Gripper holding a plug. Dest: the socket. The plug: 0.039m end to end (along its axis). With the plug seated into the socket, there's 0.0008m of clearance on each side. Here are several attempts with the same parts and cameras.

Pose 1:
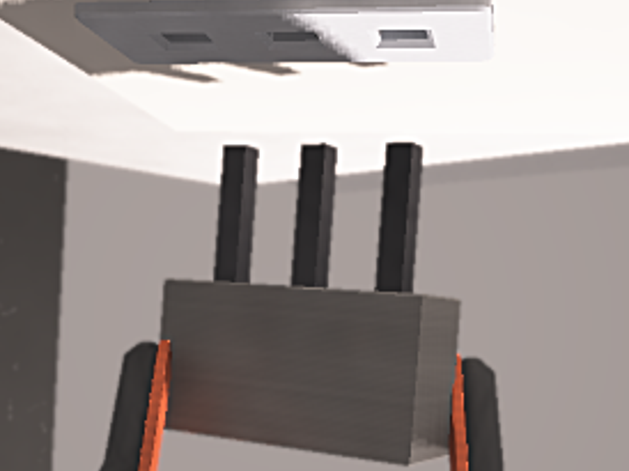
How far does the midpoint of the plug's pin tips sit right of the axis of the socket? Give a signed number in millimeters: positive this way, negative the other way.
4.0

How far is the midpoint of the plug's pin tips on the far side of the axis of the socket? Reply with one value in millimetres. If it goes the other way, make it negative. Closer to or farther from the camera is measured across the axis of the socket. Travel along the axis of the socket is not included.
23.0

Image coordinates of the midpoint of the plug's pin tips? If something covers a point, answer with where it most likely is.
[319, 145]

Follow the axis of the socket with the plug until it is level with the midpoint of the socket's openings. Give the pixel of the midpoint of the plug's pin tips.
[322, 92]

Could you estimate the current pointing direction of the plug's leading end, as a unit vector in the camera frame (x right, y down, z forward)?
[0.07, -1.00, -0.01]

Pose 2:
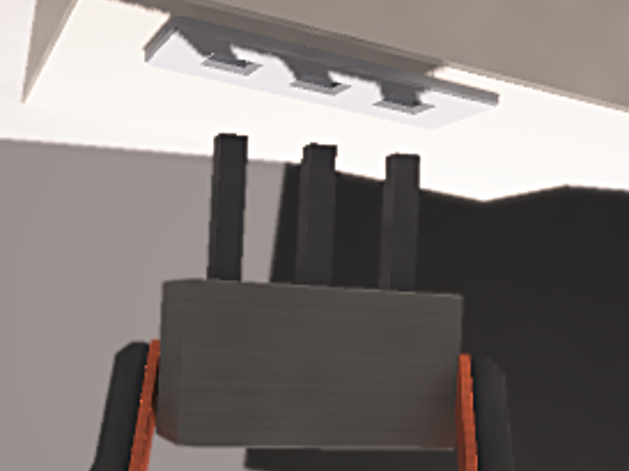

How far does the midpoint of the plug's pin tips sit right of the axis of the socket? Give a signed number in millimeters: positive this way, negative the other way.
1.0

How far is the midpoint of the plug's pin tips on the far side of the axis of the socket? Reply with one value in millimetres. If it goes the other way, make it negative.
2.9

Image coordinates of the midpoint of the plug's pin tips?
[319, 145]

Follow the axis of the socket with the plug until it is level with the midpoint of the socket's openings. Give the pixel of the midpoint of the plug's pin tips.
[326, 92]

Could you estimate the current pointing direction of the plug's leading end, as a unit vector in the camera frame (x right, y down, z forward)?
[0.05, -1.00, 0.01]

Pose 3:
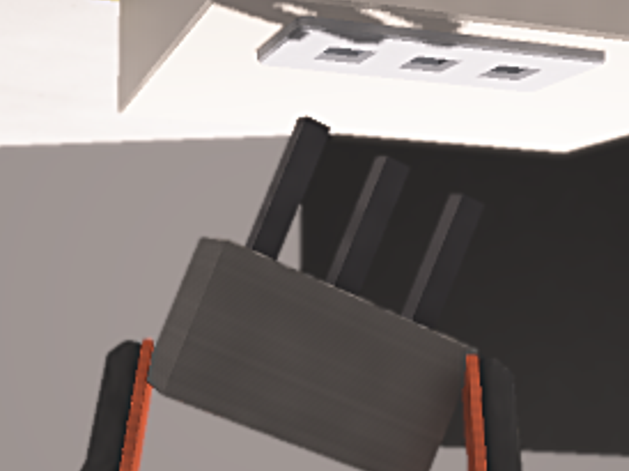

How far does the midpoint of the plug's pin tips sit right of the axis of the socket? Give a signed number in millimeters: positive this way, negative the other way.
-4.5

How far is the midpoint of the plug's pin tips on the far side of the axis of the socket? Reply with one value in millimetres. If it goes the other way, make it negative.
-2.0

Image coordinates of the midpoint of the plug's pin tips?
[393, 162]

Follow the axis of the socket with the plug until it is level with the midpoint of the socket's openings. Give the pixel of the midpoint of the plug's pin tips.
[395, 61]

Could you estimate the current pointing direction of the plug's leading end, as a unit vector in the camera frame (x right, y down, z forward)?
[0.38, -0.92, 0.03]

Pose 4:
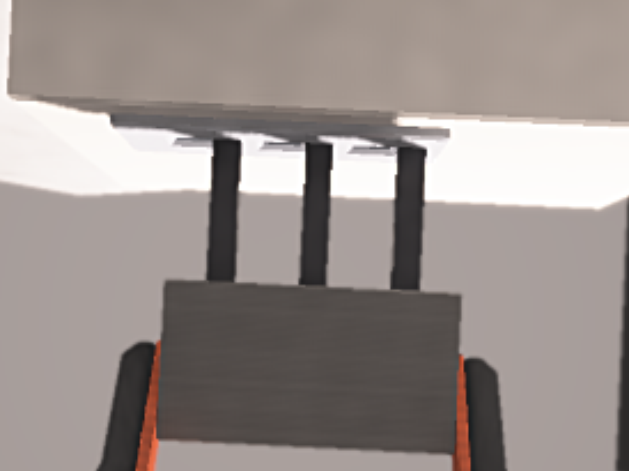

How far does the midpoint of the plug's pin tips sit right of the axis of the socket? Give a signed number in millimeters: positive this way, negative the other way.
5.0

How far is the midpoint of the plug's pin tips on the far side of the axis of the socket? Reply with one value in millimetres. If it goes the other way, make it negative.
-2.7

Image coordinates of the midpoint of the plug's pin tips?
[319, 145]

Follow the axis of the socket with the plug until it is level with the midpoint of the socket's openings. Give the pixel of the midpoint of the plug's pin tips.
[319, 144]

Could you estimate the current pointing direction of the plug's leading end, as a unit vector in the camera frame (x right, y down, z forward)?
[0.05, -1.00, 0.01]

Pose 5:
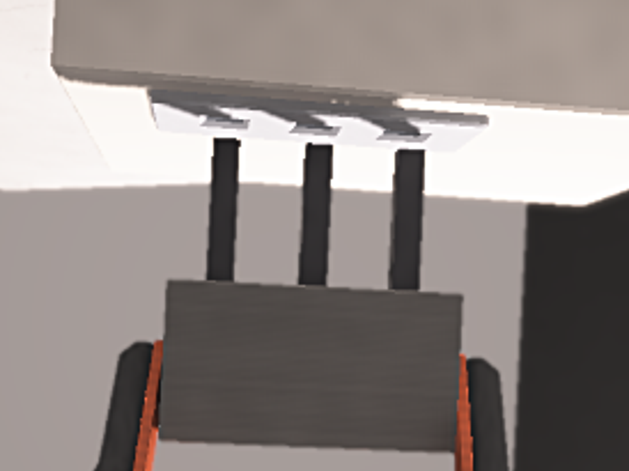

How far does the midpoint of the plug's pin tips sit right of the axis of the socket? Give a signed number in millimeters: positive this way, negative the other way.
0.7

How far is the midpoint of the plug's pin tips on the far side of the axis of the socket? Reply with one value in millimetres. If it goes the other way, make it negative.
-2.3

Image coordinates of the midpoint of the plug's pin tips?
[318, 145]

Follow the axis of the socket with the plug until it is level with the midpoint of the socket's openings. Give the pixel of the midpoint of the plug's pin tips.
[319, 126]

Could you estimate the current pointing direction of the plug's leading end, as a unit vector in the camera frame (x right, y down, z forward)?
[0.05, -1.00, 0.01]

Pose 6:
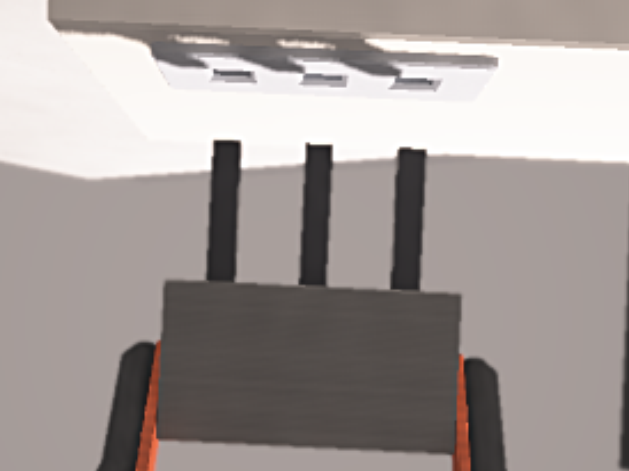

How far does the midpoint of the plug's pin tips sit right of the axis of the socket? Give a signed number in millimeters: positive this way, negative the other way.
0.0

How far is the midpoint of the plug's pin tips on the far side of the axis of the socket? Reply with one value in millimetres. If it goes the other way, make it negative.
0.0

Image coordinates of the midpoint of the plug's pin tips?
[319, 145]

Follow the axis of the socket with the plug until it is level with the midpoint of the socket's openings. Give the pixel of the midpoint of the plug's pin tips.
[322, 80]

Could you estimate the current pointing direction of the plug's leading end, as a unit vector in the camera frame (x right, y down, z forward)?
[0.05, -1.00, 0.01]

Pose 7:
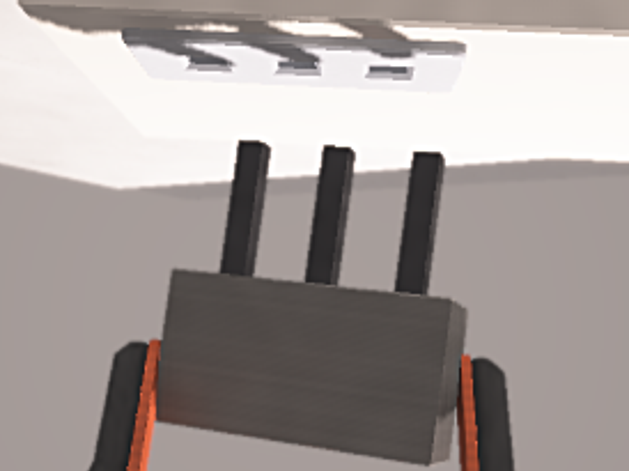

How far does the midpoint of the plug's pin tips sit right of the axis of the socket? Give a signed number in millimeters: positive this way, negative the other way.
6.4

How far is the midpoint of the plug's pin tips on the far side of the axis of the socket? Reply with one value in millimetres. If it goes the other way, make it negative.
0.9

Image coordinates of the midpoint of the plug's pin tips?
[339, 148]

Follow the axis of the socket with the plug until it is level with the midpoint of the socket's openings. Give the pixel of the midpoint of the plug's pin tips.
[344, 73]

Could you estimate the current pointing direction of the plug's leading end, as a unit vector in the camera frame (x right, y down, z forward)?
[0.14, -0.99, 0.05]

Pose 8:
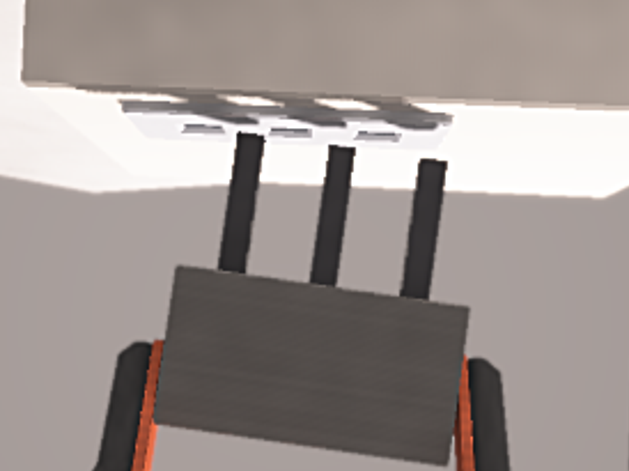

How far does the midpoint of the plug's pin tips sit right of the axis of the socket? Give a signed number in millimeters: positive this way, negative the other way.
7.3

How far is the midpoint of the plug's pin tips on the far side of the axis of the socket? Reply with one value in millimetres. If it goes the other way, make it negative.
-5.0

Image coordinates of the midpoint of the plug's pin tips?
[342, 148]

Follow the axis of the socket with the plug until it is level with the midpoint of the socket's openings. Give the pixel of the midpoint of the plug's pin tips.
[343, 128]

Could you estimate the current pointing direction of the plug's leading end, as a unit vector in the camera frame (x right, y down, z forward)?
[0.14, -0.99, 0.04]
